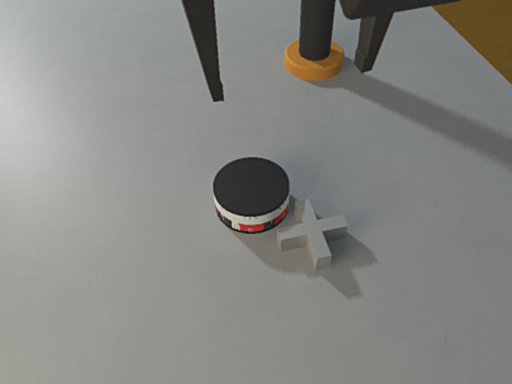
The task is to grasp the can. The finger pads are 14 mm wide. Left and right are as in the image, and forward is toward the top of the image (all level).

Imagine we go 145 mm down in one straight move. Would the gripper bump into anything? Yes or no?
No
